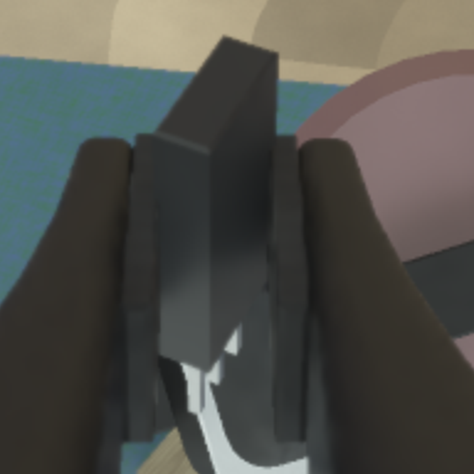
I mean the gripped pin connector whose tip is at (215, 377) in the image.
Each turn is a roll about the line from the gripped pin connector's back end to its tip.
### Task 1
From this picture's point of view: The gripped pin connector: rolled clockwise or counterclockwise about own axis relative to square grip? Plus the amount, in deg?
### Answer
26° clockwise
